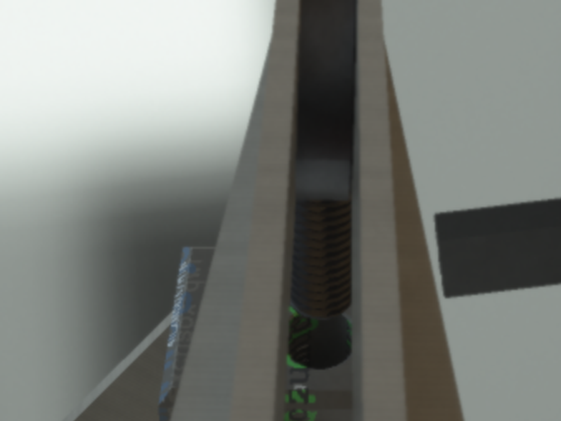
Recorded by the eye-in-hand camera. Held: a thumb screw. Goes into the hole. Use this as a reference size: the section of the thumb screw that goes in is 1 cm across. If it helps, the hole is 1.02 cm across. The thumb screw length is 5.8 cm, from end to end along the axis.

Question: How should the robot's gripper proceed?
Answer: It's lined up and straight, so push it straight in.
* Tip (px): x=320, y=291
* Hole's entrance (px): x=319, y=336
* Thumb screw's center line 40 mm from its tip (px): x=326, y=61
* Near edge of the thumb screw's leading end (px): x=319, y=321
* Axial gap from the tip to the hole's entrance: 9.1 mm
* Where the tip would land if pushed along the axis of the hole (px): x=319, y=336
